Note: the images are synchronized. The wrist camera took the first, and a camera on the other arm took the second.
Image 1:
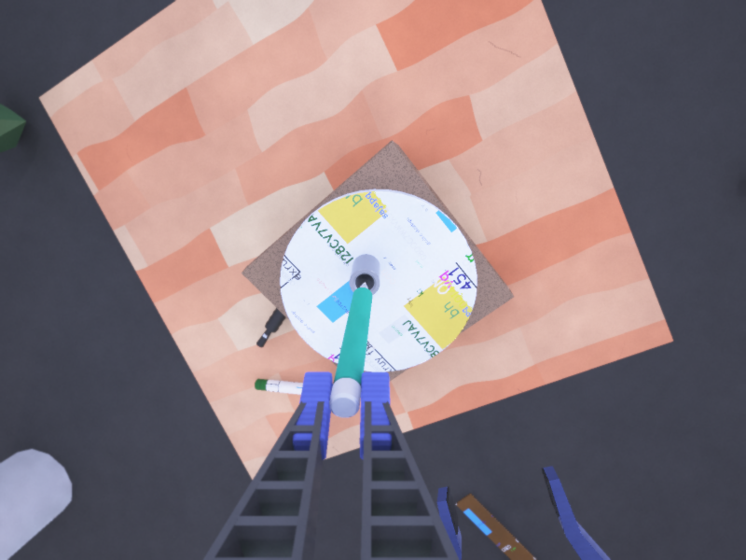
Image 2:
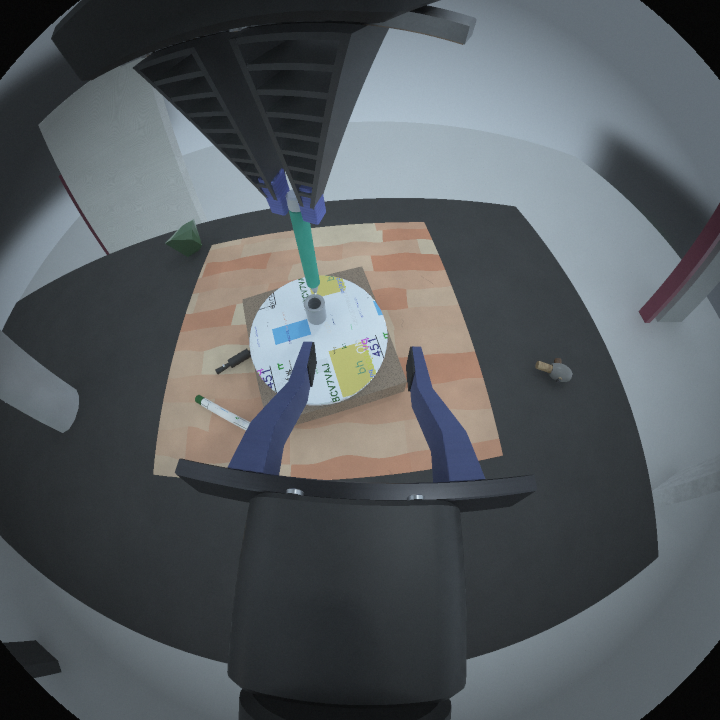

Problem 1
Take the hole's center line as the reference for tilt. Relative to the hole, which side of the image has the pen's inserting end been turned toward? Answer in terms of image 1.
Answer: Right
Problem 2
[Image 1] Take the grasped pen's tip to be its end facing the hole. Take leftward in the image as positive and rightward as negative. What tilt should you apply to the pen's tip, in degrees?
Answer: 2°
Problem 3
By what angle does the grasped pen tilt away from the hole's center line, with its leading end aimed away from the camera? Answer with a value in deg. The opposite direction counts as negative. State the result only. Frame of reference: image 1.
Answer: 0
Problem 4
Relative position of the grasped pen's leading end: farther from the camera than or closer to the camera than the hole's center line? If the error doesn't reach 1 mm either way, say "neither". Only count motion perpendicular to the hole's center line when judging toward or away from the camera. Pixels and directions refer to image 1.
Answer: Closer
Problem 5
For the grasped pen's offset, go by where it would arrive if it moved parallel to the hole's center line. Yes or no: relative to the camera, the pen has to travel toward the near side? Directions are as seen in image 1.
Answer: No
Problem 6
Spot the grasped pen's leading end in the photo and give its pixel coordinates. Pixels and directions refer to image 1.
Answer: (364, 283)
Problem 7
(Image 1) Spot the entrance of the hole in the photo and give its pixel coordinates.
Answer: (364, 283)
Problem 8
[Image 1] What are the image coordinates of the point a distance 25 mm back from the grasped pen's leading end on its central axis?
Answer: (361, 303)
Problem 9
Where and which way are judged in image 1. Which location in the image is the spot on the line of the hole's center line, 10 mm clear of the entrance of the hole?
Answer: (363, 290)
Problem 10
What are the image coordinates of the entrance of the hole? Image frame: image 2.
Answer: (314, 302)
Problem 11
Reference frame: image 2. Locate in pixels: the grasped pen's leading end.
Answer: (315, 294)
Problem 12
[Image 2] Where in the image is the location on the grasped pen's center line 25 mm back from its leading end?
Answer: (311, 276)
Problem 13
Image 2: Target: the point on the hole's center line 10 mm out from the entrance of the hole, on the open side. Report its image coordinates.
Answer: (313, 296)
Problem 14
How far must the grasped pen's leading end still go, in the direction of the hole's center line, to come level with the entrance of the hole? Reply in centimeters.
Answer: 0.8 cm
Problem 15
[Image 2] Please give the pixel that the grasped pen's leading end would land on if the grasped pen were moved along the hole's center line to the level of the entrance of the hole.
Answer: (316, 299)
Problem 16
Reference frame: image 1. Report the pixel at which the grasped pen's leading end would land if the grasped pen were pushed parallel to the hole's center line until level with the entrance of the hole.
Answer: (365, 277)
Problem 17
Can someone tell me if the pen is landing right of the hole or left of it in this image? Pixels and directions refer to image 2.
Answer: It's landing right of it.
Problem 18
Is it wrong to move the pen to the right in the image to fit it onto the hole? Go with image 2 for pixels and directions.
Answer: Yes
